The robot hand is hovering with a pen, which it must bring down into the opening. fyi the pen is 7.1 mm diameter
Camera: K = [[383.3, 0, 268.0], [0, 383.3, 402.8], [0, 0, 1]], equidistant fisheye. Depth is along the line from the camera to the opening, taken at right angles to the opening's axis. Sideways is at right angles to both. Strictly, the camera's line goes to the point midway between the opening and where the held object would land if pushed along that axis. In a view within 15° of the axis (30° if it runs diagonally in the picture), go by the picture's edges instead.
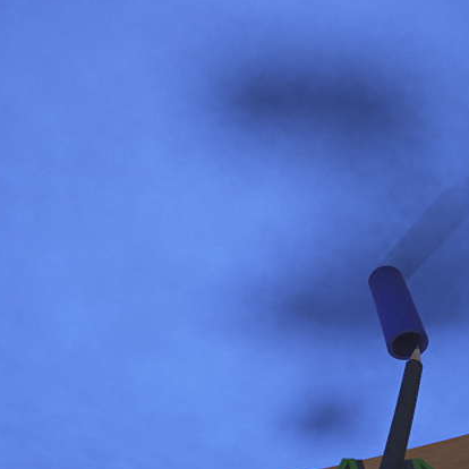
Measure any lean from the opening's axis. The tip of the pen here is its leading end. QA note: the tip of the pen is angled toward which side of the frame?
Right
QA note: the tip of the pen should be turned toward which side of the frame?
Left
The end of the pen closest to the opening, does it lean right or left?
It leans right.
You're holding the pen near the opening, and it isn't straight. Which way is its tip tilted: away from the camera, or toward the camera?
away
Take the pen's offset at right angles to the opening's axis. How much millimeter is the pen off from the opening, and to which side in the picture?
4.0 mm to the right
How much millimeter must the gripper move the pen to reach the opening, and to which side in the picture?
4.0 mm to the left
